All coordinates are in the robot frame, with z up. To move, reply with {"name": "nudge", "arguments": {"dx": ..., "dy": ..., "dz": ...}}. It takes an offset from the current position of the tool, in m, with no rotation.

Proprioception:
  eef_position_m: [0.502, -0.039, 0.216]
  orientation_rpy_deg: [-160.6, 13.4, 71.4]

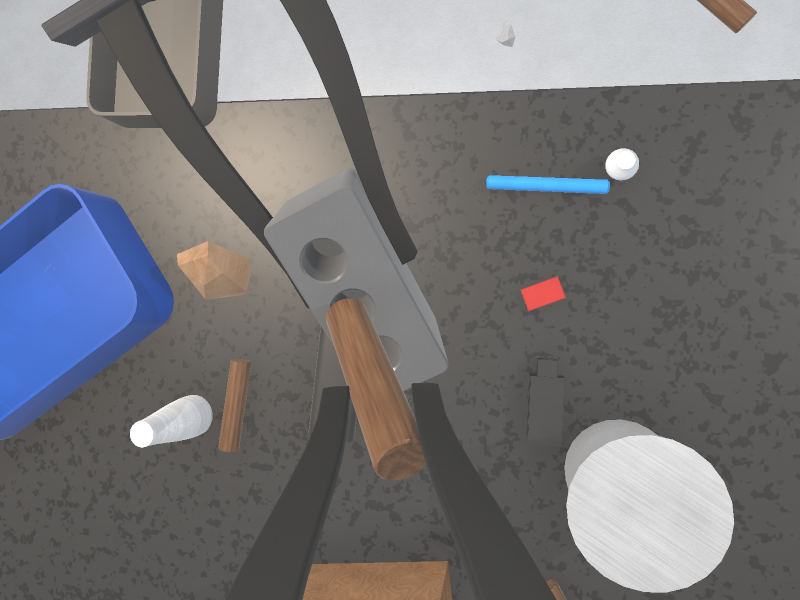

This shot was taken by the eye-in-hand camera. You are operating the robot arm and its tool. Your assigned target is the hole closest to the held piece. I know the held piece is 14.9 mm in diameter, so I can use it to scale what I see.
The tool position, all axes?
[0.502, -0.039, 0.216]
